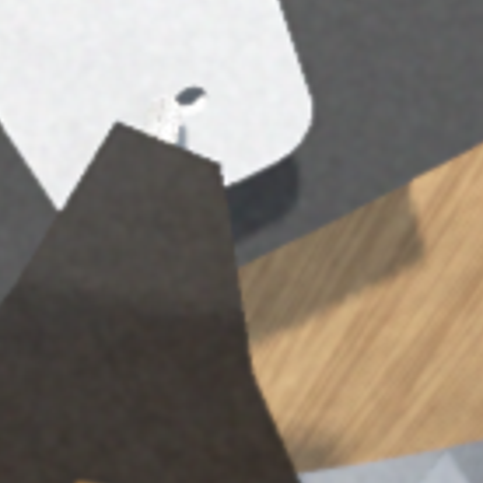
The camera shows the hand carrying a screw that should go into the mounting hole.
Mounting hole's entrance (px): (190, 100)
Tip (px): (165, 110)
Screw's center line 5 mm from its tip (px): (160, 130)
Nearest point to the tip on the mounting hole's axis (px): (197, 114)
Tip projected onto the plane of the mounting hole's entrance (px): (159, 97)

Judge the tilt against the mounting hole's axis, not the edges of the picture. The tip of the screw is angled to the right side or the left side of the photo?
It is angled to the right side.

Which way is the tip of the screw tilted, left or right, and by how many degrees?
Right, 19 degrees

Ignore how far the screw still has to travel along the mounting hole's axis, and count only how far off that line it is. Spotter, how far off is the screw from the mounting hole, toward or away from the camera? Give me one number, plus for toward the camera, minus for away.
+3.2 mm

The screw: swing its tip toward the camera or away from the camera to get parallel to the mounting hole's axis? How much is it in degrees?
Unclear from this view: somewhere between 28 degrees toward and 1 degree away. A closer look or another angle would help.
